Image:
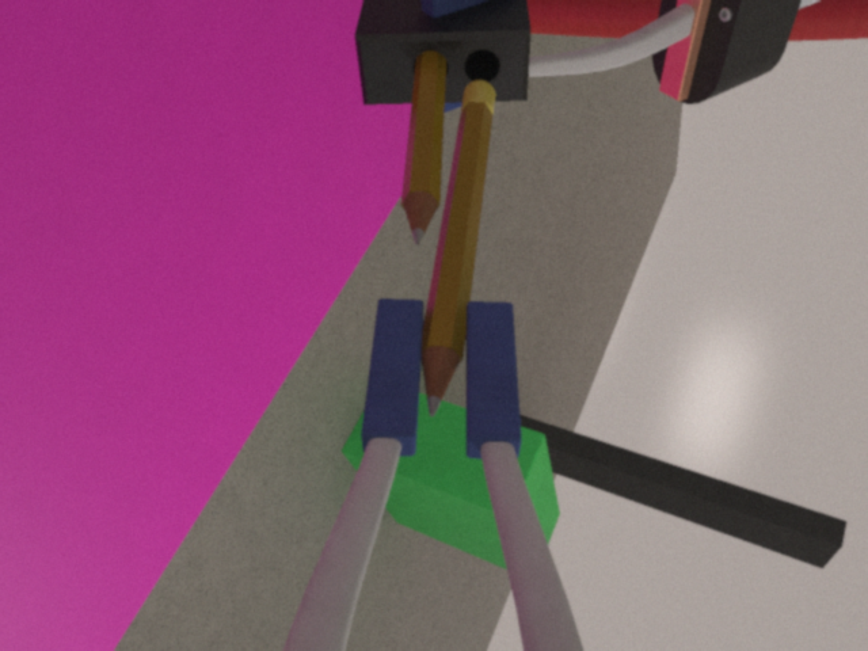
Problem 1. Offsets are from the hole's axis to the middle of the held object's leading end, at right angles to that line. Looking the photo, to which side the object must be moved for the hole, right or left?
Right
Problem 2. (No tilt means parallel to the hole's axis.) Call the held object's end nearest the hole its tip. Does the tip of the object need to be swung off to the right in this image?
No.
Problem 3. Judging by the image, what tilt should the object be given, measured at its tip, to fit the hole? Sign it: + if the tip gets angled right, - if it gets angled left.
-5°
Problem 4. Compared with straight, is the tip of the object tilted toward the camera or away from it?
The tip is tilted 2° toward the camera.
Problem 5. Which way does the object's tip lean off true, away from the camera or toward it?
Toward
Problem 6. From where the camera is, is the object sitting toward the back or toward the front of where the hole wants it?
back
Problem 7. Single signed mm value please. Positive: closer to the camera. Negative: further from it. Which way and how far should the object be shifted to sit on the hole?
4
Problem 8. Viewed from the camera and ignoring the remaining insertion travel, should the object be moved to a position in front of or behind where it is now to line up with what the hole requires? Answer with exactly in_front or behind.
in_front
